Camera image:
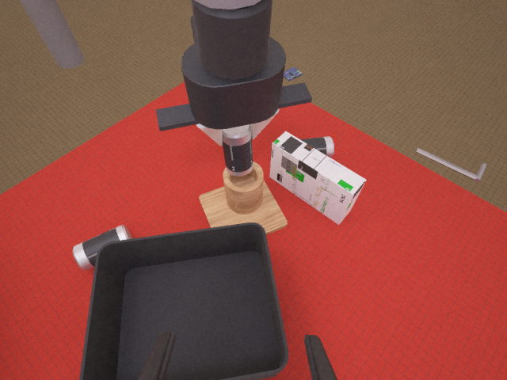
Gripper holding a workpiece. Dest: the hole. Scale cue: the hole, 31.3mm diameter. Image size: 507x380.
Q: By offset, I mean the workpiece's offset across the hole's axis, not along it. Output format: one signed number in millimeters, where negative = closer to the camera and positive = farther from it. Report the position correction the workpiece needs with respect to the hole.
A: -2.4

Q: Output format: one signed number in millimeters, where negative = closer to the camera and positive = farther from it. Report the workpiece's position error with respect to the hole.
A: 2.4

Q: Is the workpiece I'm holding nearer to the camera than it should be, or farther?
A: It's farther than it should be.

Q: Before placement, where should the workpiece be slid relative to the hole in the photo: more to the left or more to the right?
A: It should be slid more to the right.

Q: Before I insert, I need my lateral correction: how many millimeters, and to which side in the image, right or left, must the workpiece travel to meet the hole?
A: 3.6 mm, right

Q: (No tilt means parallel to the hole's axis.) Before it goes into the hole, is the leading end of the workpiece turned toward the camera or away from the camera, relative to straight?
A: toward

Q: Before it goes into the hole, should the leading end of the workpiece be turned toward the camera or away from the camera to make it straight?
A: away
